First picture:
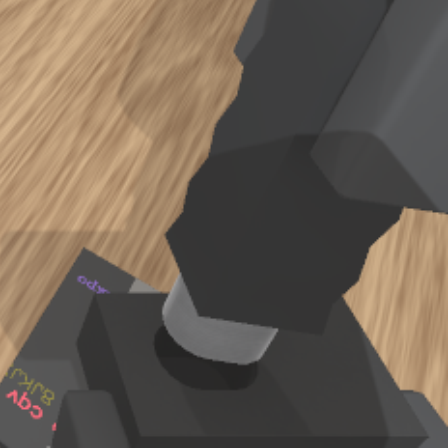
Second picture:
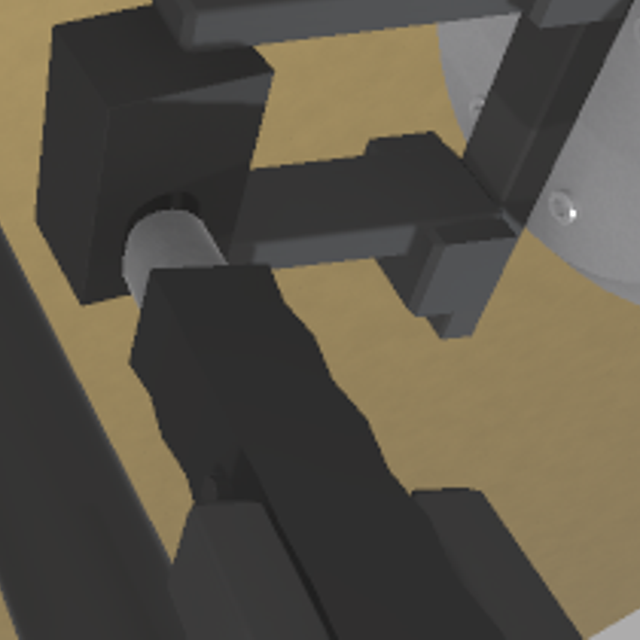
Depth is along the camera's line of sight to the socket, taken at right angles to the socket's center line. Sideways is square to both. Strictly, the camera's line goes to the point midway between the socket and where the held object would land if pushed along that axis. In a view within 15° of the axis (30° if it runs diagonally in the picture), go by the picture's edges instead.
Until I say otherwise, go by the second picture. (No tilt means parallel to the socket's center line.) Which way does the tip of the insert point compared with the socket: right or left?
Right

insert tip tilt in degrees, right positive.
4

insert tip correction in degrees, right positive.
-4

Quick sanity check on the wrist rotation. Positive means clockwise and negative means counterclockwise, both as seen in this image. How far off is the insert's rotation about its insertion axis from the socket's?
6°

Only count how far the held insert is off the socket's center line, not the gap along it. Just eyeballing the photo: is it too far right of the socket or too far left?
It's too far left.

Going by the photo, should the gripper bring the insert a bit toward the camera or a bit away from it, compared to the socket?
A bit away from the camera, 1 mm.

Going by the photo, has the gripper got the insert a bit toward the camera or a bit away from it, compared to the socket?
A bit toward the camera, 1 mm.

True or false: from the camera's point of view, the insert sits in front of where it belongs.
True

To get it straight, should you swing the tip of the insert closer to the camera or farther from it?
closer
